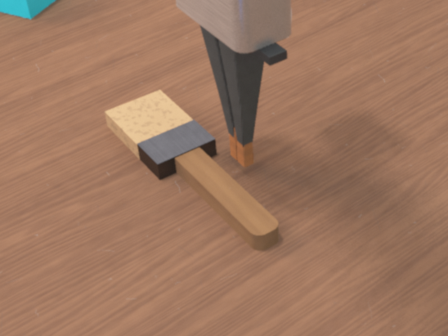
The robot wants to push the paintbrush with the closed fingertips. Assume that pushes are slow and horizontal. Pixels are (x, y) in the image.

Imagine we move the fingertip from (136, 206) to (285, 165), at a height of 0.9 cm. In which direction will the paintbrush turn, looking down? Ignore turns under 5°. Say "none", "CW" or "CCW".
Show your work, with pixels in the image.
In the image, it goes mostly right.
The center of mass is at (184, 156).
The push's line passes below the center of mass.
Pushing right, below the center of mass, turns it counterclockwise.
Answer: CCW
